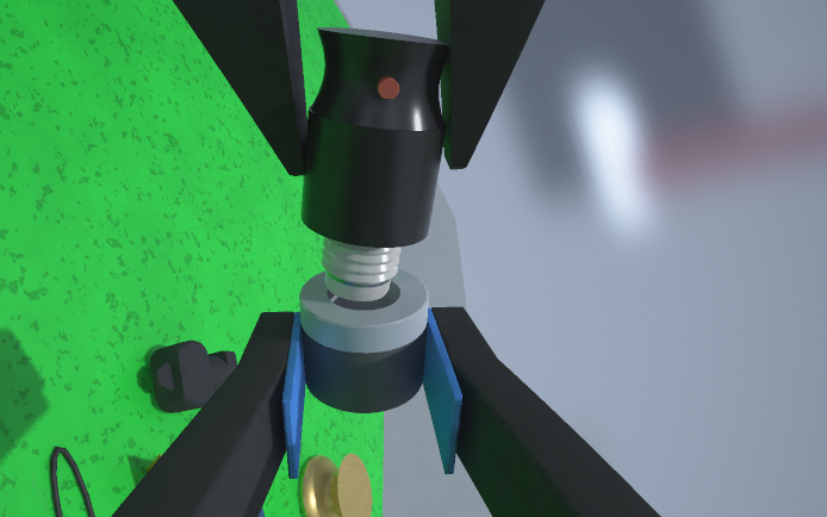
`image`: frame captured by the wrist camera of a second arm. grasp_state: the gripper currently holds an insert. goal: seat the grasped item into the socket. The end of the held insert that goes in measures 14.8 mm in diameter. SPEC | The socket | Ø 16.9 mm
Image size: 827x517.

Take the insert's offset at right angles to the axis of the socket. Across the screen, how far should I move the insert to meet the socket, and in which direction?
1.6 mm to the right

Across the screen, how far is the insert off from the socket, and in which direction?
1.6 mm to the left

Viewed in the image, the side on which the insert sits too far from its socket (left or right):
Left

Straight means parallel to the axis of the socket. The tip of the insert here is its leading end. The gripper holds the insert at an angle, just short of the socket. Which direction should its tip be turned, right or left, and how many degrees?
Right, 7 degrees
